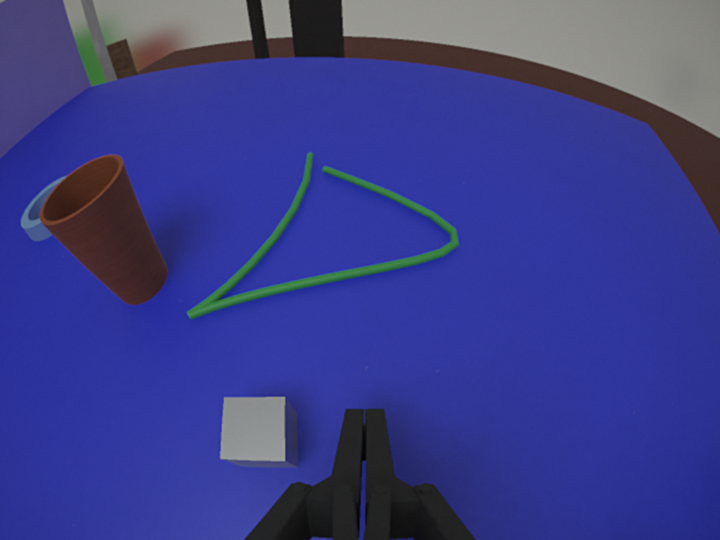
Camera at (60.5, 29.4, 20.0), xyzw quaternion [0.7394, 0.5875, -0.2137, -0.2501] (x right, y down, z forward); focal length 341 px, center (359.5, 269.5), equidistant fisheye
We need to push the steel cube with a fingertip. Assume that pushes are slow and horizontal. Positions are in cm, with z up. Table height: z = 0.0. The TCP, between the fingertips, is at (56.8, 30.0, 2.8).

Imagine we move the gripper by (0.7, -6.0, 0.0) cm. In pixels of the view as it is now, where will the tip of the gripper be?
(251, 458)

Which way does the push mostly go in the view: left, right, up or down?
left

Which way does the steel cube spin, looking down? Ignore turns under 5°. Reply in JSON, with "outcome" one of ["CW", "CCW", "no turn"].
{"outcome": "CW"}

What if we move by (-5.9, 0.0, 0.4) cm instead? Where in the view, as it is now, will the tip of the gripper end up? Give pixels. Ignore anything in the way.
(341, 324)

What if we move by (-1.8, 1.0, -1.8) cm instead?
(375, 400)

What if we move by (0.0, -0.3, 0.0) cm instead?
(359, 427)

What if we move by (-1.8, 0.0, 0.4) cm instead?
(357, 392)

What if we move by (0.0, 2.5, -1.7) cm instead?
(408, 422)
